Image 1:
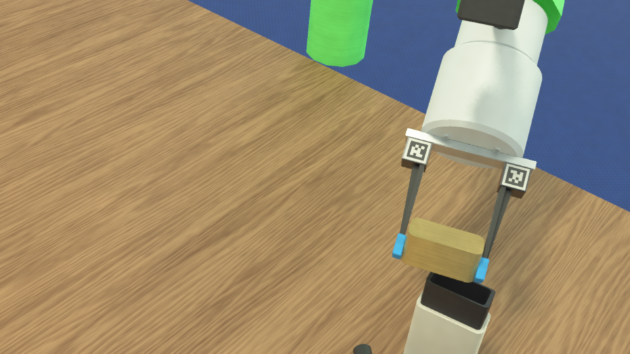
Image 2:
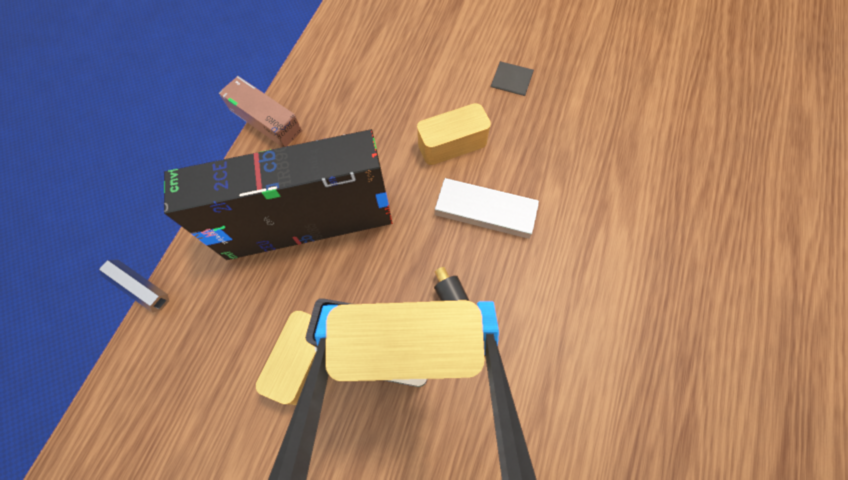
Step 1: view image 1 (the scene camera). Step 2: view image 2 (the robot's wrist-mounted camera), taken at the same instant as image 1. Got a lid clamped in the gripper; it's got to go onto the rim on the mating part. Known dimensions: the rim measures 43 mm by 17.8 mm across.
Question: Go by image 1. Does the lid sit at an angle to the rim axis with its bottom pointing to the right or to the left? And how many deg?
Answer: 1° left
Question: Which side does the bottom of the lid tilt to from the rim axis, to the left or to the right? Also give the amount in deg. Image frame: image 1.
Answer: 1° left
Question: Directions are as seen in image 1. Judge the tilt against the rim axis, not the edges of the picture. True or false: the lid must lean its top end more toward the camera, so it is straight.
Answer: True
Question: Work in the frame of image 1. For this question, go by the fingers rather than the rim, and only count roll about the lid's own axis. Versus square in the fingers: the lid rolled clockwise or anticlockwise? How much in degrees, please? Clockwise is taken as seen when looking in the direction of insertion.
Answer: 0°
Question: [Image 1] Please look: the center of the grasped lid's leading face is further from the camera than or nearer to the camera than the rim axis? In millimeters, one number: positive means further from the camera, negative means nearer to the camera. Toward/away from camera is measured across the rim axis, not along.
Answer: 4.8
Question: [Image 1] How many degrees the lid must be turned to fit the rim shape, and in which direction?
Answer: 12° clockwise
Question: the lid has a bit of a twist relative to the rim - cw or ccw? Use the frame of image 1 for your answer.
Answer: ccw
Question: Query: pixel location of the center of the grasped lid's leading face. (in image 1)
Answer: [437, 263]
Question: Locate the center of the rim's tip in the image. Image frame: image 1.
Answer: [460, 285]
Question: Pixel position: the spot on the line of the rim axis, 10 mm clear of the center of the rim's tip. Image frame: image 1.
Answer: [463, 275]
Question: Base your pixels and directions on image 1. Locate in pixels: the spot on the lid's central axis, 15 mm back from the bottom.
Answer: [443, 245]
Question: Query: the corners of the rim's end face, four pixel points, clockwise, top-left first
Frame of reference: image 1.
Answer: [435, 264], [496, 290], [487, 308], [425, 280]
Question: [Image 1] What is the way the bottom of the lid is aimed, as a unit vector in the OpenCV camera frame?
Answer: [-0.16, 0.85, 0.50]
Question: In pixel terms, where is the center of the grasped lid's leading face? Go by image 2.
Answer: [410, 339]
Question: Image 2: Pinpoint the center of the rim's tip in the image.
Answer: [364, 329]
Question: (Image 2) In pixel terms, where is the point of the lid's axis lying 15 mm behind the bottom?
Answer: [406, 339]
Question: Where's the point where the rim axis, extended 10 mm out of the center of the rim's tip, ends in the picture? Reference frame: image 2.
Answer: [360, 324]
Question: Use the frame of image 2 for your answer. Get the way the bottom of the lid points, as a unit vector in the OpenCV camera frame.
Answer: [0.05, 0.21, 0.98]
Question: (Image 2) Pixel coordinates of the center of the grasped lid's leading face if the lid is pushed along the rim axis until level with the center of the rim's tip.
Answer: [411, 342]
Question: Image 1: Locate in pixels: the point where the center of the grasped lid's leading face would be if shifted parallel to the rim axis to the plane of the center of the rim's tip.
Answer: [435, 272]
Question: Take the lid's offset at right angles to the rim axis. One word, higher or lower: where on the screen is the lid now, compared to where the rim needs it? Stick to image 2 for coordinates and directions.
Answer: lower
